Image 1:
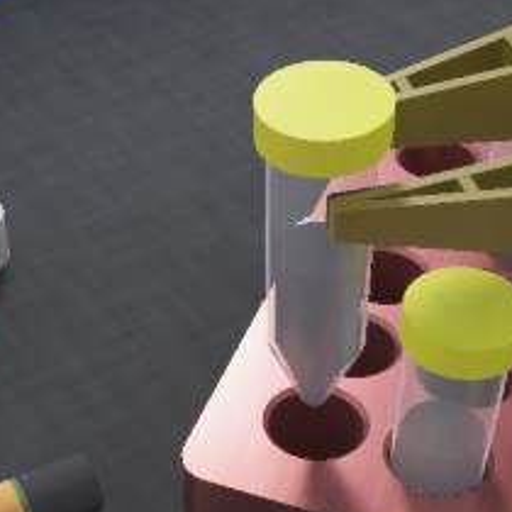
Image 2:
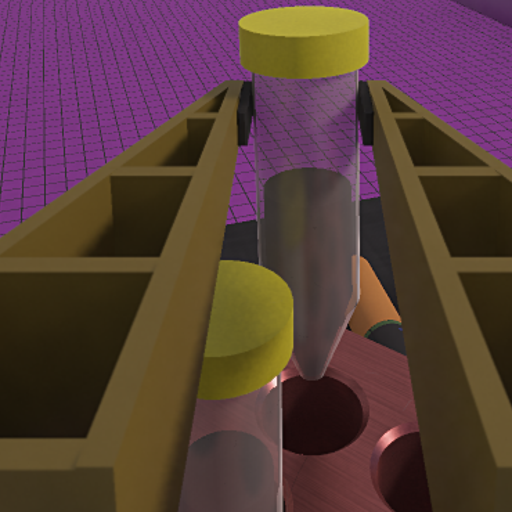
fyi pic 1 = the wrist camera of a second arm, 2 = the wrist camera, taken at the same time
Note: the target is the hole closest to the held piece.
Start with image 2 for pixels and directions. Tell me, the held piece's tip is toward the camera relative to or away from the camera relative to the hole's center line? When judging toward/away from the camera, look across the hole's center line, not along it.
Away
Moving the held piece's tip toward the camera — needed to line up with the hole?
Yes
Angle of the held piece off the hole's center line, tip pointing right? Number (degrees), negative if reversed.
1
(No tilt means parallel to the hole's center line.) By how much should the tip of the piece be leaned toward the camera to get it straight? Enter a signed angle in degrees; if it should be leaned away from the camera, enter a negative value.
-3°
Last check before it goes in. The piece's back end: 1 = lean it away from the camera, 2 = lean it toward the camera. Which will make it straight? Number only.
2
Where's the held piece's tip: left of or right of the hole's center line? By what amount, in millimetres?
0.0 mm
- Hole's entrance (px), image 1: [316, 421]
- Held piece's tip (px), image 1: [313, 397]
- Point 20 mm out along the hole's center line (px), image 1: [321, 364]
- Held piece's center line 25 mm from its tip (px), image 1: [316, 325]
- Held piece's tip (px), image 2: [311, 372]
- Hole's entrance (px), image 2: [311, 406]
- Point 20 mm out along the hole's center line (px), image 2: [312, 336]
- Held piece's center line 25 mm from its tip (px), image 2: [309, 278]
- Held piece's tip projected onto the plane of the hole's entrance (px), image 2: [311, 403]
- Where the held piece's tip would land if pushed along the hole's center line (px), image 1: [311, 421]
